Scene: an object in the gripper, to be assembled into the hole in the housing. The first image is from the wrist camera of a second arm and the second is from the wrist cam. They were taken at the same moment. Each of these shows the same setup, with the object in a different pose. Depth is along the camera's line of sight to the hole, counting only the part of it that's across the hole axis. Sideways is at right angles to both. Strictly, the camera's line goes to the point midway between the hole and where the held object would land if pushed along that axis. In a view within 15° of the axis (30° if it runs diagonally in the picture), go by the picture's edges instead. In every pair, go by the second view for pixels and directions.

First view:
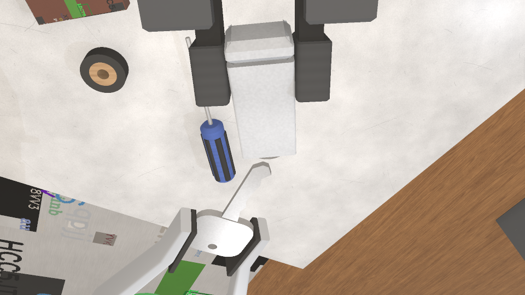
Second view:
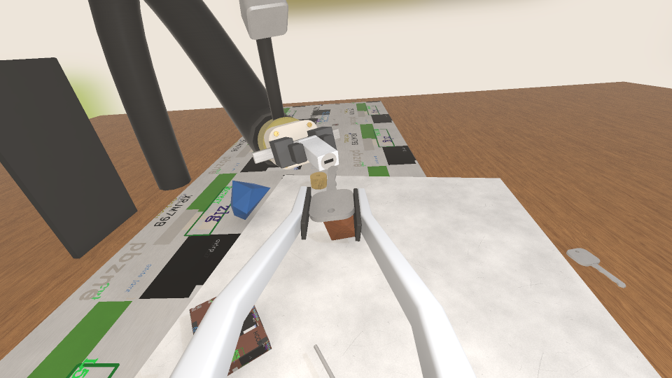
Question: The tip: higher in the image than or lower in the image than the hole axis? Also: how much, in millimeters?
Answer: lower, 1 mm
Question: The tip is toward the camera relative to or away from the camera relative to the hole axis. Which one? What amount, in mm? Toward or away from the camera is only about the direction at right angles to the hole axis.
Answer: toward, 1 mm
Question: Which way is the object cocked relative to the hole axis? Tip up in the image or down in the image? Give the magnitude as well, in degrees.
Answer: up, 22°
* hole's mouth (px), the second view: (328, 161)
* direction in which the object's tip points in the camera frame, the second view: [0.01, -0.54, 0.84]

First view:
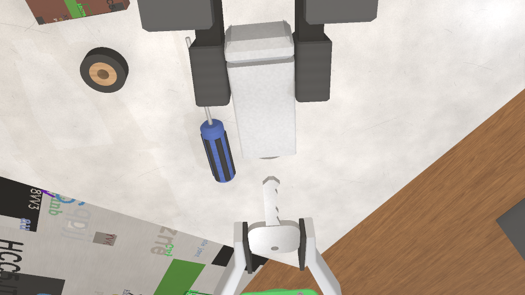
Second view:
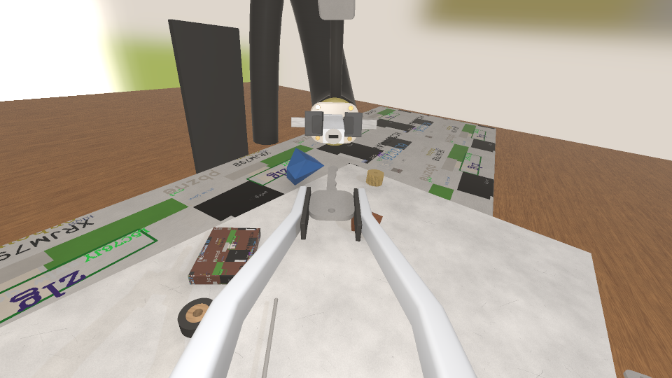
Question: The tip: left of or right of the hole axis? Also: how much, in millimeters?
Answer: left, 1 mm
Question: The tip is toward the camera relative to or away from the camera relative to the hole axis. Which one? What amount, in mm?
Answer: away, 11 mm
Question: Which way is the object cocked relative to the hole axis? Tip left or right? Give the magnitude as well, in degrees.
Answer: right, 2°
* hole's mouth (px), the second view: (333, 136)
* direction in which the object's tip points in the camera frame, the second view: [0.01, -0.54, 0.84]

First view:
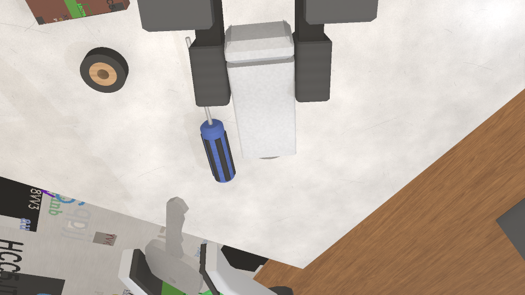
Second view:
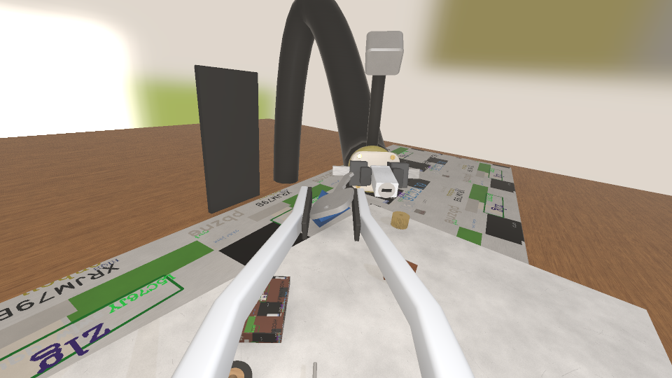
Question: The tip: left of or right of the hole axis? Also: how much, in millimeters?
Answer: left, 23 mm
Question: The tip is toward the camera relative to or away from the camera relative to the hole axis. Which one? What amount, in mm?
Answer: toward, 24 mm
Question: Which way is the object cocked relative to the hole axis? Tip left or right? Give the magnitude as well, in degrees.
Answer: right, 15°
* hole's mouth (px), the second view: (386, 190)
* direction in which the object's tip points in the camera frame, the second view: [0.27, -0.42, 0.87]
